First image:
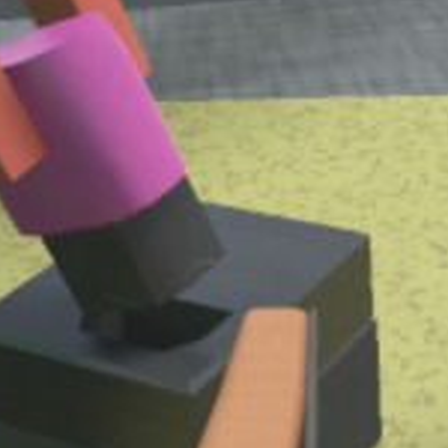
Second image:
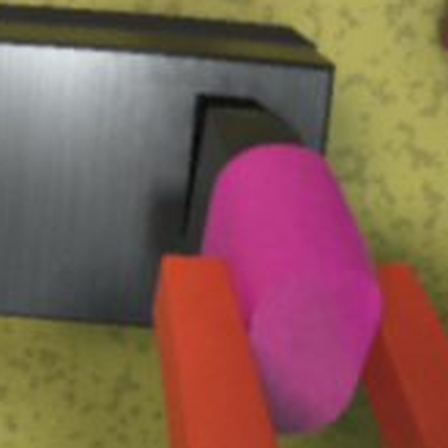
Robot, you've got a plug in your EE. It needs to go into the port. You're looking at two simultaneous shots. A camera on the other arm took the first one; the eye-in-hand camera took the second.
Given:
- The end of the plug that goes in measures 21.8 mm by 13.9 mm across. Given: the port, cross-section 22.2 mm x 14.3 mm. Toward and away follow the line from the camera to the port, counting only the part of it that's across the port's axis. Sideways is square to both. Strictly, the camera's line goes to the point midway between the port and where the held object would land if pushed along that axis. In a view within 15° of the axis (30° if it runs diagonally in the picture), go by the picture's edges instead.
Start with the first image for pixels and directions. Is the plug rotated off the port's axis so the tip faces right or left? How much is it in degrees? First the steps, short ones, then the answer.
Tip at [147, 285]
30 mm back along its center line: [49, 104]
If it were straight, that would be at [119, 92]
The difference has a component of 71.7 px left
At about 7.37 px/mm, that's 71.7 / 7.37 = 9.7 mm
Its rear end leans asin(9.7 / 30) = 19° that way, so its tip points right
Answer: right, 19 degrees
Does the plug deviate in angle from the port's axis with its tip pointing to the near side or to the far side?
near side
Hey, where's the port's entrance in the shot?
[148, 319]
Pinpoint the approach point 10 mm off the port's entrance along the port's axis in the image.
[139, 260]
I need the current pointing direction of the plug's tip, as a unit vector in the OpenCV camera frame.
[0.39, 0.81, 0.45]
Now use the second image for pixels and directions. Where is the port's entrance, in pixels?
[235, 170]
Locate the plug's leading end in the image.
[242, 174]
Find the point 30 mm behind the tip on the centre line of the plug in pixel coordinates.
[289, 310]
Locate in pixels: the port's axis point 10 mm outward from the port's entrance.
[244, 187]
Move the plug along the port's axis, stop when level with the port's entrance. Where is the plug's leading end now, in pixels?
[237, 164]
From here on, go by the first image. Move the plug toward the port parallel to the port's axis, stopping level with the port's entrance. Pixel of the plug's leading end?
[152, 320]
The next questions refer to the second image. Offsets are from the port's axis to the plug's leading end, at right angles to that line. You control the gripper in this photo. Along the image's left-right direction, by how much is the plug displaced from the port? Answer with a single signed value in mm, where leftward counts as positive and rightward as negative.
-0.6 mm
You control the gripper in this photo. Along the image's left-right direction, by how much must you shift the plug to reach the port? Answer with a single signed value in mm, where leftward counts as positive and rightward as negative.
+0.6 mm
